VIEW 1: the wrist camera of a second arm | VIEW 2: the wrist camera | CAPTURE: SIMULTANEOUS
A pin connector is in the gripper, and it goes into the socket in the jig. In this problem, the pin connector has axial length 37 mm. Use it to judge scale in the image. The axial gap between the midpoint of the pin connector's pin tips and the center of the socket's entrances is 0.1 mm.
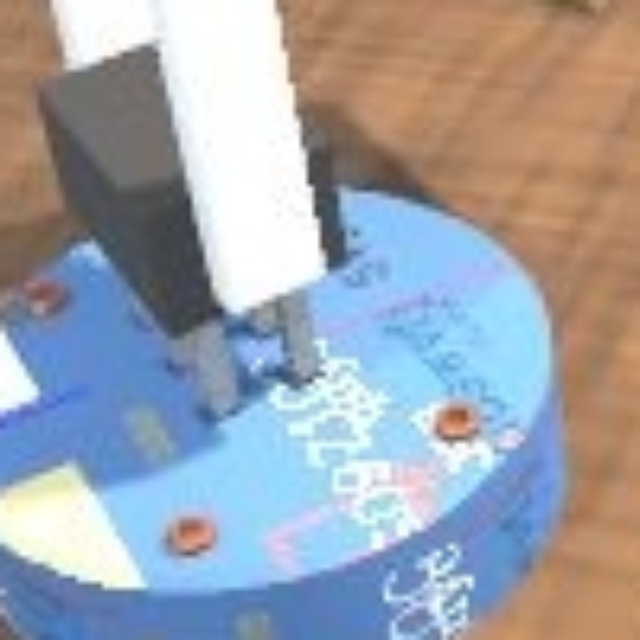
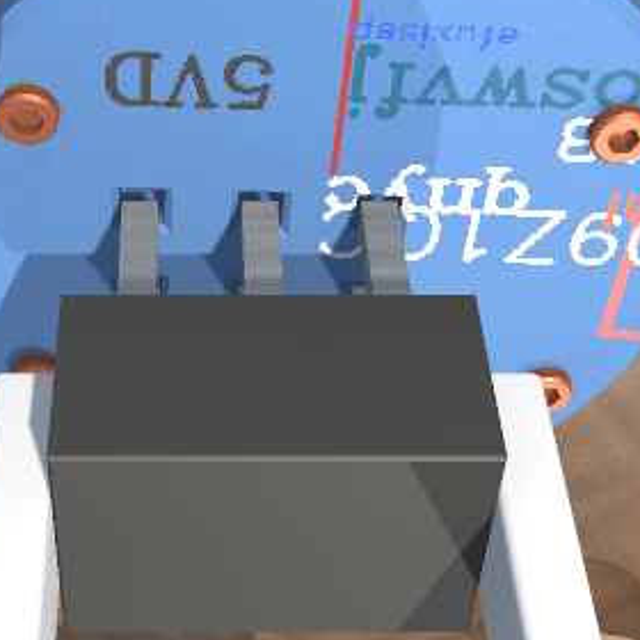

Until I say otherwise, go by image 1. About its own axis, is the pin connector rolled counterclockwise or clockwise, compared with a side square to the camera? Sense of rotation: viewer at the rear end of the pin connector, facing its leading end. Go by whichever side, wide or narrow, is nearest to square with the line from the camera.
counterclockwise
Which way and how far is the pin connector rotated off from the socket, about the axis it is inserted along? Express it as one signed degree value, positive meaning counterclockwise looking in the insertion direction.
+2°
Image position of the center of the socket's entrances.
(225, 341)
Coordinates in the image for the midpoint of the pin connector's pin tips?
(226, 340)
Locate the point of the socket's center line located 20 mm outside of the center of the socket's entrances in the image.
(198, 222)
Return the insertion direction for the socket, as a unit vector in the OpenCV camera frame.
[0.14, 0.75, 0.64]
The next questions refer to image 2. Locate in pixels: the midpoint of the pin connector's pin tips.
(257, 257)
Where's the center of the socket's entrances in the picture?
(256, 257)
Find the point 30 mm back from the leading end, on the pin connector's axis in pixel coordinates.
(268, 486)
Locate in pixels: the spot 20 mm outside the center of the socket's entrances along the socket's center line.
(262, 401)
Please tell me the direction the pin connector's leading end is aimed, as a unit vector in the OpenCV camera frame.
[0.00, -0.68, 0.73]
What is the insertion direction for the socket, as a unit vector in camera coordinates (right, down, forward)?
[0.00, -0.68, 0.73]
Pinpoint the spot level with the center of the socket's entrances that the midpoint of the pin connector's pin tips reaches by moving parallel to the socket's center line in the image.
(257, 256)
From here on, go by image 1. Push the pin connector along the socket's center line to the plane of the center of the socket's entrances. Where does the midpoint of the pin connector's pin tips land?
(226, 341)
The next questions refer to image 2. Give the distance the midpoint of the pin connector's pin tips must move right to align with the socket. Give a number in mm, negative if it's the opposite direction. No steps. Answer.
-0.1
